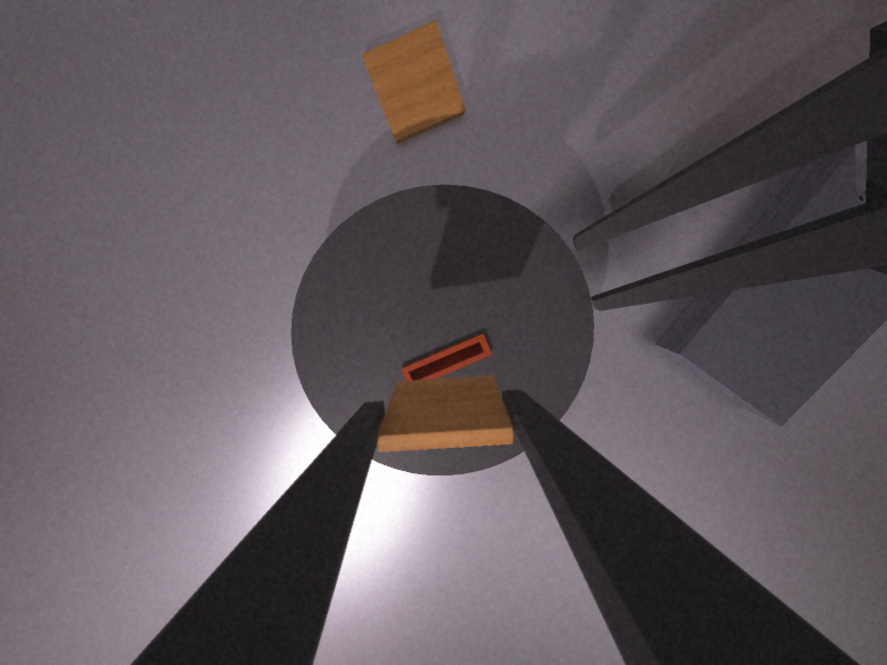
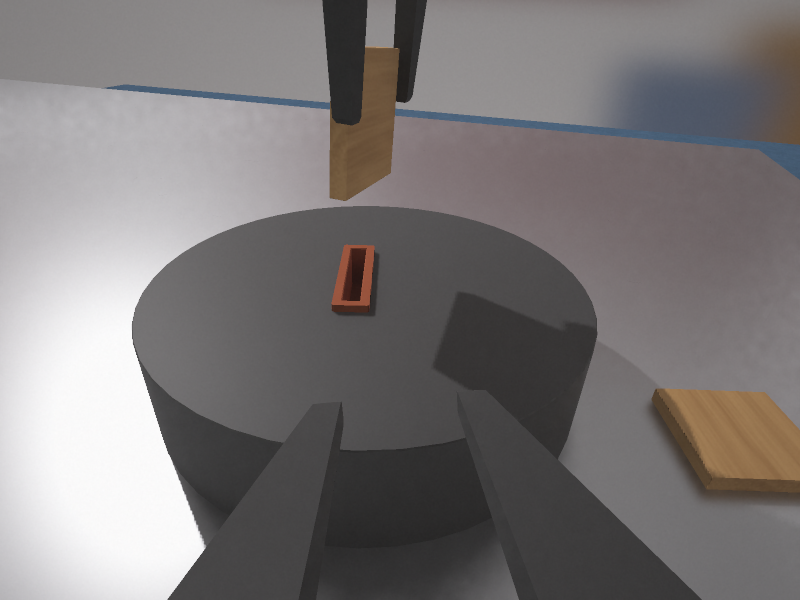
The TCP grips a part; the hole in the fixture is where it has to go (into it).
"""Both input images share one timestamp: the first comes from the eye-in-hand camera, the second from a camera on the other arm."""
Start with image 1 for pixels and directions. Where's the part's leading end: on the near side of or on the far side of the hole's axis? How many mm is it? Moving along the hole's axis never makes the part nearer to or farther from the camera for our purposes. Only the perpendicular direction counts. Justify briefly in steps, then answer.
Image 1: leading end at x=445, y=384, hole at x=446, y=362
Image 2: leading end at x=363, y=184, hole at x=355, y=271
Let g be the gap along the axis, d the offset away from image 1's camera, and s the offset to the right in image 1
s ≈ -2.2 mm
In image 1 it looks 9.6 mm out along the axis: 0.36 g + 0.93 d + 0.02 s = 9.6
In image 2 it looks 30.7 mm out along the axis: 0.88 g + 0.16 d - 0.44 s = 30.7
Solving: g = 34.3 mm, d = -2.9 mm
Answer: 2.9 mm to the near side
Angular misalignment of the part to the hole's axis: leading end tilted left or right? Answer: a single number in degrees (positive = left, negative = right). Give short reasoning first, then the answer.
Leading end at x=445, y=384
30 mm back along its center line: x=445, y=418
If it were straight, that would be at x=450, y=420
The difference has a component of 4.9 px left
At about 2.87 px/mm, that's 4.9 / 2.87 = 1.7 mm
Its tail end leans asin(1.7 / 30) = 3° that way, so its leading end points right
Answer: -3
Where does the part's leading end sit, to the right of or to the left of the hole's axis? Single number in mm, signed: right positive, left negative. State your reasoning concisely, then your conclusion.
Leading end at x=445, y=384, hole at x=446, y=362
Gap along the axis ≈ 34.1 mm
Pushed straight in, it lands at x=441, y=358
Its miss has a component of 4.1 px left
Scale that way ≈ 1.83 px/mm
Offset = 4.1 / 1.83 = 2.2 mm
Answer: -2.2
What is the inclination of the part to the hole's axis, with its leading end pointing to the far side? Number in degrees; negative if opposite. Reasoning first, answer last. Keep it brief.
Leading end at x=445, y=384
30 mm back along its center line: x=445, y=418
If it were straight, that would be at x=450, y=420
The difference has a component of 2.7 px to the near side
At about 2.55 px/mm, that's 2.7 / 2.55 = 1.1 mm
Its tail end leans asin(1.1 / 30) = 2° that way, so its leading end points to the far side
Answer: +2
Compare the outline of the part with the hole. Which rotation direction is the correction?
Counterclockwise
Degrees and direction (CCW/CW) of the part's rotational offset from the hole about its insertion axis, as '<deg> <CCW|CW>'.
19 CW
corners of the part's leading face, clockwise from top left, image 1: x=397, y=381, x=492, y=375, x=493, y=387, x=398, y=393
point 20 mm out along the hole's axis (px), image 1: x=448, y=376
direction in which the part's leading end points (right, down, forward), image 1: [0.01, -0.24, 0.97]
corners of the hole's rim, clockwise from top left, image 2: x=351, y=248, x=366, y=248, x=360, y=300, x=341, y=300
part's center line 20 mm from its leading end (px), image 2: x=365, y=125
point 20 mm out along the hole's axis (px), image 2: x=354, y=223
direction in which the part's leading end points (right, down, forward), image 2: [-0.08, 0.87, 0.48]
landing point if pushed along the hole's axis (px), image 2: x=363, y=270
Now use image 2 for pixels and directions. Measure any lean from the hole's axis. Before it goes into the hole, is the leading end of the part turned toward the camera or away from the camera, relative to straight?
toward
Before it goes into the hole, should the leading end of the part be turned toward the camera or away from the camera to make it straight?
away
